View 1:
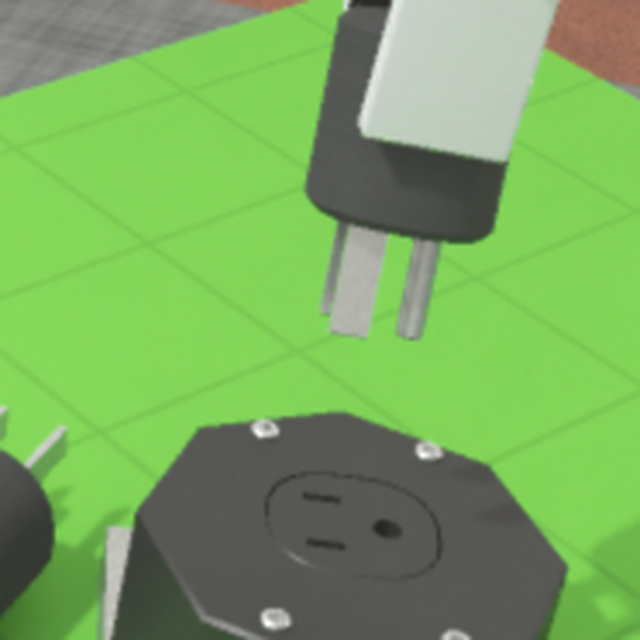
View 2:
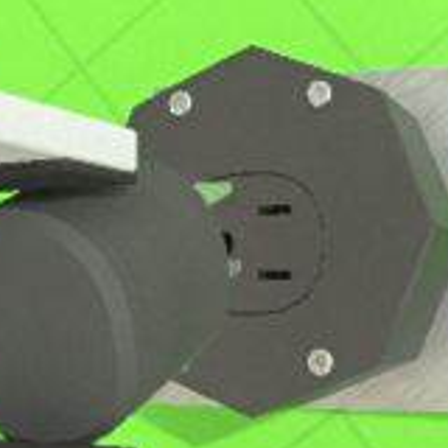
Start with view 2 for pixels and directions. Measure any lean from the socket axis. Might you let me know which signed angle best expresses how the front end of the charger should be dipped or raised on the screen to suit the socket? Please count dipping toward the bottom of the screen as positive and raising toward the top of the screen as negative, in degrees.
+19.7°
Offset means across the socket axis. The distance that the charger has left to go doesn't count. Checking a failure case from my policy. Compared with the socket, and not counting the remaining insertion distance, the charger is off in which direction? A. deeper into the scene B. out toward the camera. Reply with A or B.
B
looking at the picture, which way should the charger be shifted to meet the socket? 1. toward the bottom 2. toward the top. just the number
1
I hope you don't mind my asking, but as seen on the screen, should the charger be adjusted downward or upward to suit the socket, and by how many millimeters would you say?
Downward, 0.9 mm
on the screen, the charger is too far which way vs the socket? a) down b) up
b
